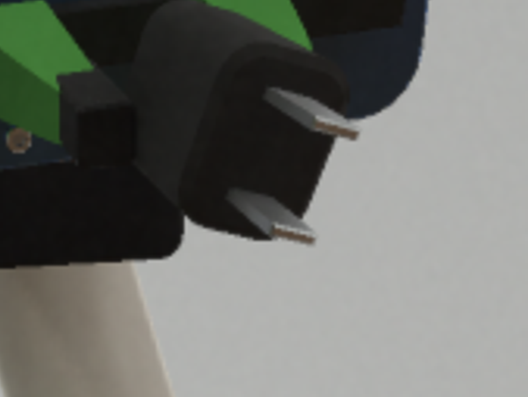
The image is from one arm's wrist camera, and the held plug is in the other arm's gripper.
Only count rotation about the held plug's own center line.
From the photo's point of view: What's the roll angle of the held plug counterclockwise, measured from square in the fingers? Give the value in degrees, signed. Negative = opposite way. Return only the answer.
-21
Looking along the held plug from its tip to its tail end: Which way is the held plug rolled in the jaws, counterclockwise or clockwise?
clockwise
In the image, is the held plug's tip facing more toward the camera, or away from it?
toward
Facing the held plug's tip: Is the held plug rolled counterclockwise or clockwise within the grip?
clockwise
